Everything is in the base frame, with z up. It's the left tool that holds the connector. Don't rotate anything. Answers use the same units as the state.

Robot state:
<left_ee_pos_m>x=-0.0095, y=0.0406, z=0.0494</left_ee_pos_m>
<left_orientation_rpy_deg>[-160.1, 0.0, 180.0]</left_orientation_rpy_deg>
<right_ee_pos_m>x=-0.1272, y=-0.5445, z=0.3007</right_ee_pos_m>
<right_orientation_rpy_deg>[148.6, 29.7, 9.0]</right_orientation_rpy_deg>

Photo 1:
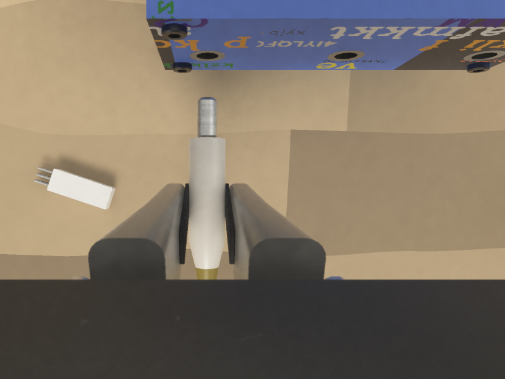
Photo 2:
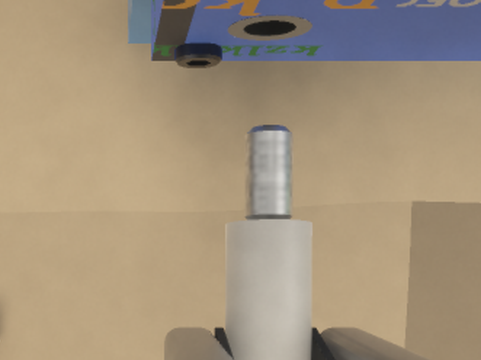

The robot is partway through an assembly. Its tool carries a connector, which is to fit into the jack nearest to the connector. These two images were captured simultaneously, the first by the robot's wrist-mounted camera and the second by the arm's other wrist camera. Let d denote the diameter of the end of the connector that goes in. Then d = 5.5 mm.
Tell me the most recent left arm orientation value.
[-160.1, 0.0, 180.0]
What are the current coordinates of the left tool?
x=-0.0095, y=0.0406, z=0.0494
